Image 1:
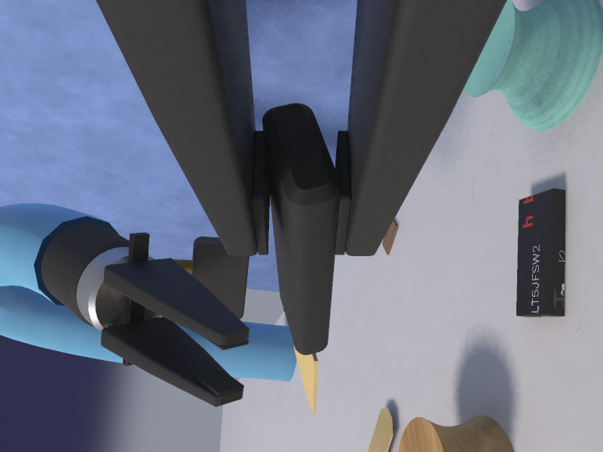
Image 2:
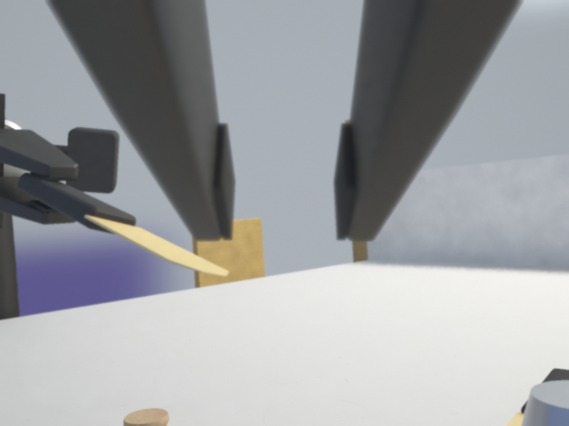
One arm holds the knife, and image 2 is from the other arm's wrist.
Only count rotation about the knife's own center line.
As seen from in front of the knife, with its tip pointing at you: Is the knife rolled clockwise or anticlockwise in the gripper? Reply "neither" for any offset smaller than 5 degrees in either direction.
clockwise

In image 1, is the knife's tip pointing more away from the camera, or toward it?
away

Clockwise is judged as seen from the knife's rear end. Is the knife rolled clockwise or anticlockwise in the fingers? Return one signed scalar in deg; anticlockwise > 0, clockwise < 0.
+16

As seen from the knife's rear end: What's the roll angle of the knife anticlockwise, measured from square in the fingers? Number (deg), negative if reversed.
+16
